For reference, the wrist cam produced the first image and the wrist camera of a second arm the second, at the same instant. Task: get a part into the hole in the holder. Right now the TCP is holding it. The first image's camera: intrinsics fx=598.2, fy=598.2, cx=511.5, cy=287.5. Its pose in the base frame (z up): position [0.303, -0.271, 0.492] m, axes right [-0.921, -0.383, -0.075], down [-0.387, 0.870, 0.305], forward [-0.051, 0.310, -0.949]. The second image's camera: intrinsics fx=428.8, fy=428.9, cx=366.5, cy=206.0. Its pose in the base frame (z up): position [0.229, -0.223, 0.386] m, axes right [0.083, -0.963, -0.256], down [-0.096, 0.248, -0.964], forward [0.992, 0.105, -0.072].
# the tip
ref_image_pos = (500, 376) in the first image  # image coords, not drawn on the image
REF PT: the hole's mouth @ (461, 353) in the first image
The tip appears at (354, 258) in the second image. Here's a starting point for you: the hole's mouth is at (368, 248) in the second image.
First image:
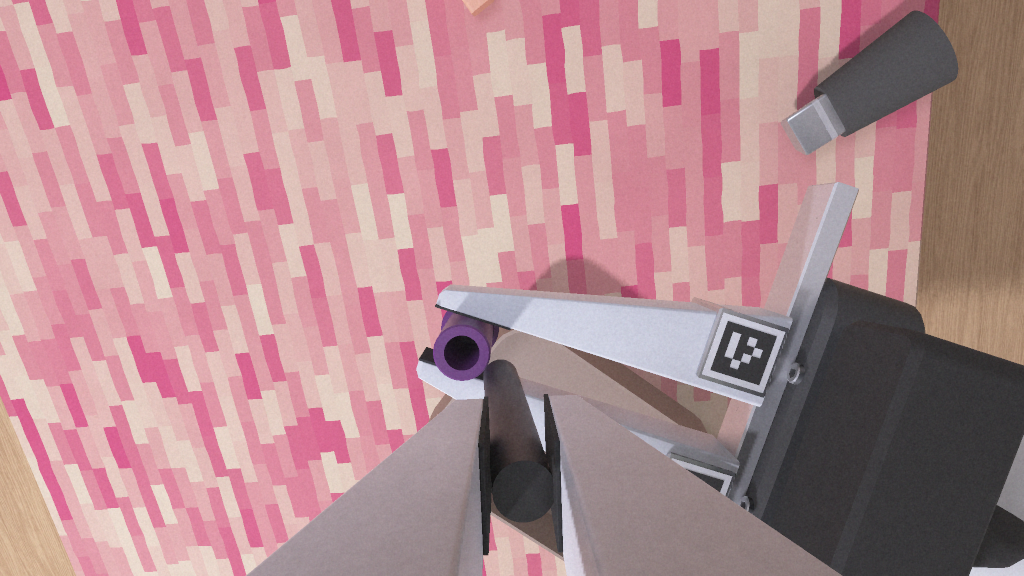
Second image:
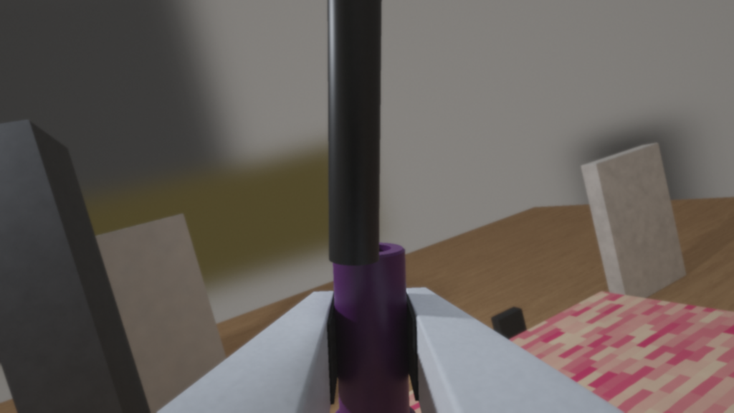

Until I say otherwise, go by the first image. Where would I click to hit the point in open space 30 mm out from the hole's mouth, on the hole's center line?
(448, 391)
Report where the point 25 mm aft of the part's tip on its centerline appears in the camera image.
(507, 408)
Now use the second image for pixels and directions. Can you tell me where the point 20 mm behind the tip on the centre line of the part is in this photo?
(354, 123)
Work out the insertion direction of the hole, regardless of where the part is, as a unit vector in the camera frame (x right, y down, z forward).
[0.04, 0.99, 0.09]
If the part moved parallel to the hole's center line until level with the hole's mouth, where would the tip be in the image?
(354, 261)
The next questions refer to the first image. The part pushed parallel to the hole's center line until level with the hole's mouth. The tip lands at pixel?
(500, 375)
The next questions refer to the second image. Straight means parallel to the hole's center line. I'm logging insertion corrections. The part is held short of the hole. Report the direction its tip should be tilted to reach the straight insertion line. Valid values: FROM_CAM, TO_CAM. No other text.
TO_CAM
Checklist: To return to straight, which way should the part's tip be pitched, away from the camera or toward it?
The tip should be pitched 2.5° toward the camera.
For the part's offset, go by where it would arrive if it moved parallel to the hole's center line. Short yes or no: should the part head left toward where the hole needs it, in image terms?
No
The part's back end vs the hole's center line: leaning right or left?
Right
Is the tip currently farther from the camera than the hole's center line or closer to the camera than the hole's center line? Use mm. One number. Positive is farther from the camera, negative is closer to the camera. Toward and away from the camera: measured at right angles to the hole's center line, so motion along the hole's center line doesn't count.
-9.6
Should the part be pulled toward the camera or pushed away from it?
pushed
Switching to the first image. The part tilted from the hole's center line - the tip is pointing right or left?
Left
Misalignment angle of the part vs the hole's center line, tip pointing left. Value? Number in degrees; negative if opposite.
+3.1
